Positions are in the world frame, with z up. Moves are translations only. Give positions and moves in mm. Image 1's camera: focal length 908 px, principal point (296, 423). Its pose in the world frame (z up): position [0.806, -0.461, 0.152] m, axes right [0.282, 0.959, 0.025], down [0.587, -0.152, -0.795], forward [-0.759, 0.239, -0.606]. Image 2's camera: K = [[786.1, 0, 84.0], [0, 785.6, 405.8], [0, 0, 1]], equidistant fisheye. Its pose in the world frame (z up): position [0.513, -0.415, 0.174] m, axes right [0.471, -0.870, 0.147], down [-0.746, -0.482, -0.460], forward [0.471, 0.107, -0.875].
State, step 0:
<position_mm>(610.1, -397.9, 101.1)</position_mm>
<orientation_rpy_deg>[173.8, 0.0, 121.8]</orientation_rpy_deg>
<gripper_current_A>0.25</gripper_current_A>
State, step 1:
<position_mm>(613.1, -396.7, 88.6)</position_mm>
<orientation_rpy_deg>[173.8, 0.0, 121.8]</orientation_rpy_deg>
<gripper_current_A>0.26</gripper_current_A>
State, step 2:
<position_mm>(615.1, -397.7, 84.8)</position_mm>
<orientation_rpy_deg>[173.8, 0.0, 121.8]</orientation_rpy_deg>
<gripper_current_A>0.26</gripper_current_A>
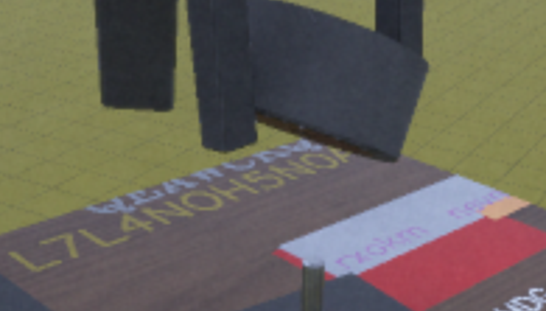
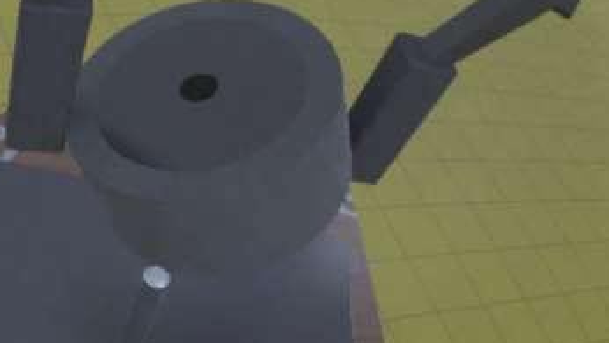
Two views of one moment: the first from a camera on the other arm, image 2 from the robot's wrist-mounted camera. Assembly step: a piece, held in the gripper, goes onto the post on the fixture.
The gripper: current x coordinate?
615.1 mm
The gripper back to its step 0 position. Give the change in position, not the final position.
(-5.0, -0.2, 16.3)
